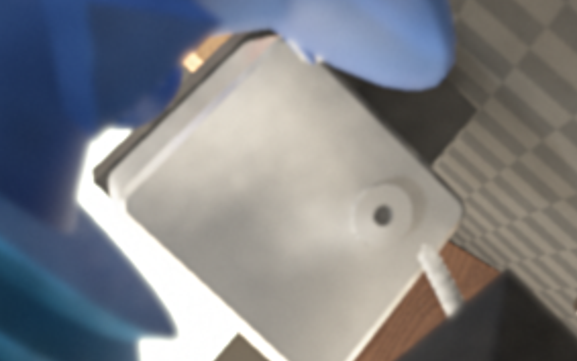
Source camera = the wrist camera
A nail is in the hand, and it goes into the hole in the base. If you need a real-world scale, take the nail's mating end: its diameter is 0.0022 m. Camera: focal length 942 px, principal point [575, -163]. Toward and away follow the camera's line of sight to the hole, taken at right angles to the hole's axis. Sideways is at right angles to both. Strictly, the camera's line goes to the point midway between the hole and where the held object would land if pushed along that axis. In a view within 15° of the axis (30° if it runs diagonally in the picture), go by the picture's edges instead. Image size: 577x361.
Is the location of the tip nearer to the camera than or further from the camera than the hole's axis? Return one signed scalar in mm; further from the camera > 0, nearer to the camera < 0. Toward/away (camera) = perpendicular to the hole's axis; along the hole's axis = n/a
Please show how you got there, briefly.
Tip at [423, 246], hole at [383, 215]
Gap along the axis ≈ 8.0 mm
Pushed straight in, it lands at [405, 237]
Its miss has a component of 29.1 px further from the camera
Scale that way ≈ 7.0 px/mm
Offset = 29.1 / 7.0 = 4.2 mm
Answer: +4.2
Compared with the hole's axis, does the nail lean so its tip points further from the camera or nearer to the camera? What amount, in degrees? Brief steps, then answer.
Tip at [423, 246]
10 mm back along its center line: [437, 272]
If it were straight, that would be at [449, 259]
The difference has a component of 4.9 px nearer to the camera
At about 7.81 px/mm, that's 4.9 / 7.81 = 0.6 mm
Its rear end leans asin(0.6 / 10) = 3° that way, so its tip points further from the camera
Answer: 3° further
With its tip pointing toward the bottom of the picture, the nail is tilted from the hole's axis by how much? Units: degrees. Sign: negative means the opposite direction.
-11
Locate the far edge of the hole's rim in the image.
[391, 219]
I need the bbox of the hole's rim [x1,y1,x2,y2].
[373, 204, 393, 226]
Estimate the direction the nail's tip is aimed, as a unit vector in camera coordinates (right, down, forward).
[-0.32, 0.09, 0.94]
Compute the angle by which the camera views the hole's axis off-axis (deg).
18
